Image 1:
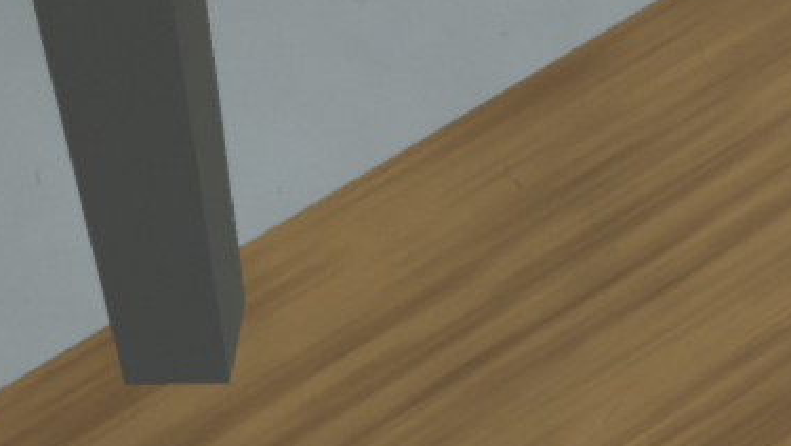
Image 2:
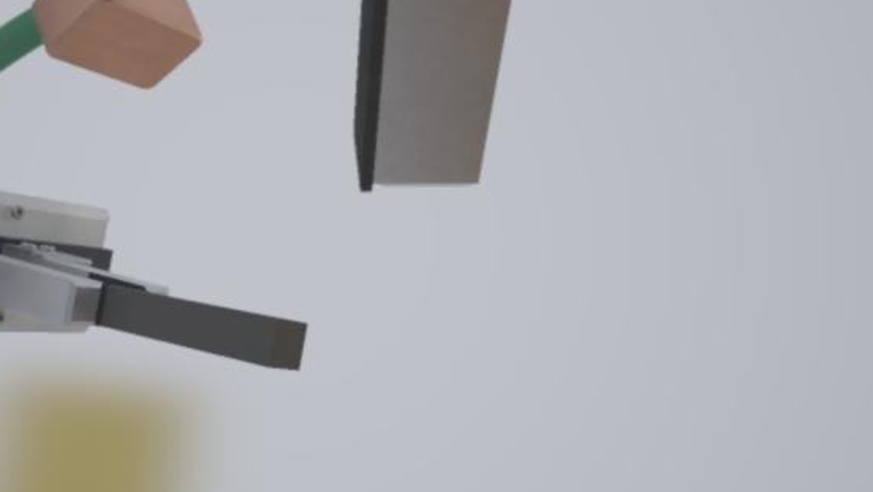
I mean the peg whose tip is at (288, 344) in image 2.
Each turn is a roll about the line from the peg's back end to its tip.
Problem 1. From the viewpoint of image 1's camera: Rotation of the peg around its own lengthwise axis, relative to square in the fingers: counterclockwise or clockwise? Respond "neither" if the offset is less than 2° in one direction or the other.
Counterclockwise
